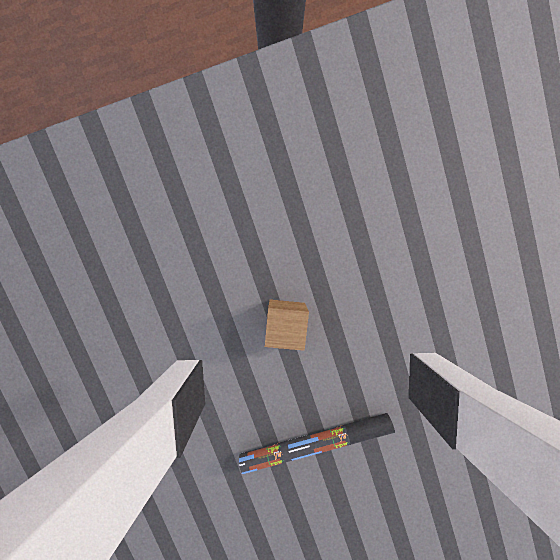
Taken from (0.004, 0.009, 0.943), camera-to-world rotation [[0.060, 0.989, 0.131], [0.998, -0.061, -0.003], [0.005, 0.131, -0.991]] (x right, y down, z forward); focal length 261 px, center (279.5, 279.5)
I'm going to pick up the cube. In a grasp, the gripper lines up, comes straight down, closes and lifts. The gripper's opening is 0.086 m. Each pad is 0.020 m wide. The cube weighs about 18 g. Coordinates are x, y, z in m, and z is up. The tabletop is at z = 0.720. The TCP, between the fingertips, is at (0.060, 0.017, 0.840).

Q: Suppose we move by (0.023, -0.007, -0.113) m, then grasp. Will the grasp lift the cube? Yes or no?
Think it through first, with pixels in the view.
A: Open fingertips: (235, 339) and (335, 336)
Their height above the table: 0.007 m
Way in: clear.
The fingers overlap it by 0.024 m from their tips.
Width at the pads: 0.031 m
Once gripped, the pads press on it head-on.
Weight: about 18 g
Center of mass: (286, 323), 0.013 m horizontally from the middle of where it's gripped
The pads can hold that.
Answer: Yes

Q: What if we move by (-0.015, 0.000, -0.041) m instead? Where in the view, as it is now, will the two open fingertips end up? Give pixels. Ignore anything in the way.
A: (221, 319) and (373, 314)

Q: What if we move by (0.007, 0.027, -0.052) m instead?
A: (272, 346) and (410, 342)

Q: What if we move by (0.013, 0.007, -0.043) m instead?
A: (238, 364) and (384, 360)

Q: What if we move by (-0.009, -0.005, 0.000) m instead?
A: (189, 361) and (396, 355)

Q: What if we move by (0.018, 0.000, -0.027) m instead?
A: (221, 387) and (383, 382)

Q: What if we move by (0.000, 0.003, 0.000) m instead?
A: (210, 381) and (415, 375)

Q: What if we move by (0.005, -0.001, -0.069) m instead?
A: (231, 336) and (357, 332)
